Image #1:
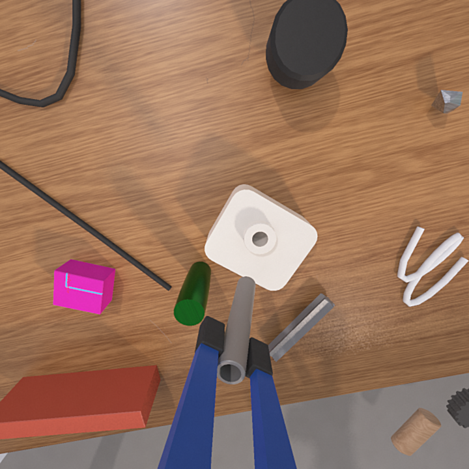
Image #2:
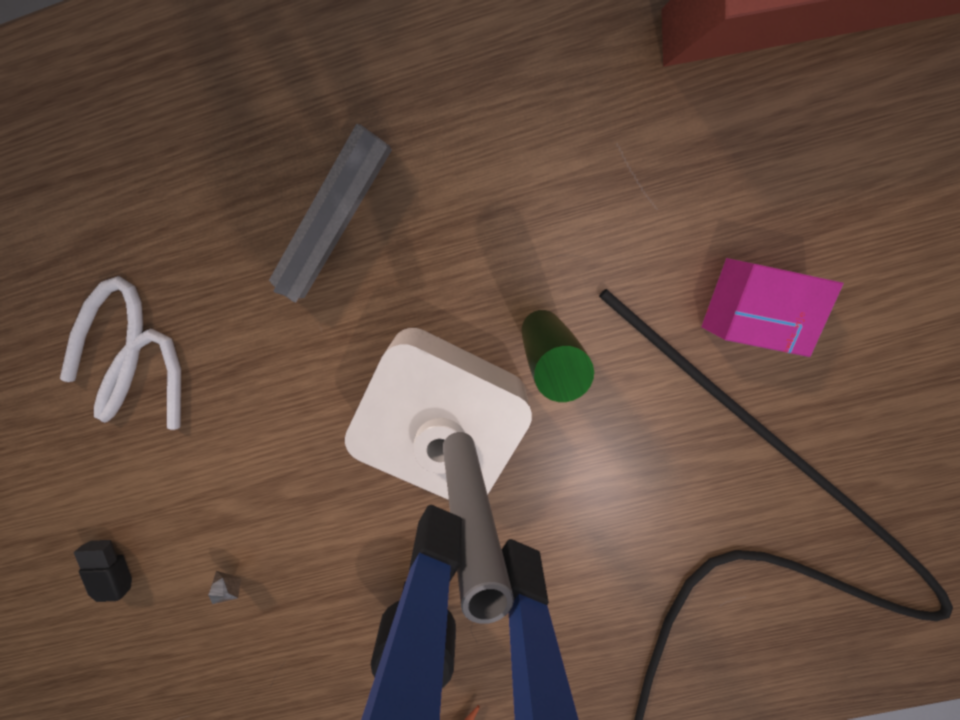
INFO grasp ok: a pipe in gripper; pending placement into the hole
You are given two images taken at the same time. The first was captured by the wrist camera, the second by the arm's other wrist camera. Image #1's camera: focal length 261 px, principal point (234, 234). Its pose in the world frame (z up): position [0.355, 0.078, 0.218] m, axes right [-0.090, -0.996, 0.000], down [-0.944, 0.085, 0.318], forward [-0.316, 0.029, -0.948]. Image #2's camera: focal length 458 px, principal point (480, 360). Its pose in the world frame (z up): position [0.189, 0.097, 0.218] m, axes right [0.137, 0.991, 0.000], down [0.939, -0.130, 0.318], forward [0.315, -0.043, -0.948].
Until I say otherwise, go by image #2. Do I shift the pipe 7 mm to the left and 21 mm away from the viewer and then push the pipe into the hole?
No. Tilt the pipe's back end 8° to the left, pivoting on its leading end. Then make that move, and guide it straight in.
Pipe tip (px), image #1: (246, 284)
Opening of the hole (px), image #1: (260, 239)
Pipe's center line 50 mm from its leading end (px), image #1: (236, 337)
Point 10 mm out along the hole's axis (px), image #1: (261, 244)
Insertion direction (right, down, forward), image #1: [0.00, -0.32, 0.95]
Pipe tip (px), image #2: (458, 446)
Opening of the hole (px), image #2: (439, 450)
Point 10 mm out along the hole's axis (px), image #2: (437, 462)
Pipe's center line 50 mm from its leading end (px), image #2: (475, 539)
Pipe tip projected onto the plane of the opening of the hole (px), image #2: (462, 409)
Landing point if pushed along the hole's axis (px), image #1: (244, 263)
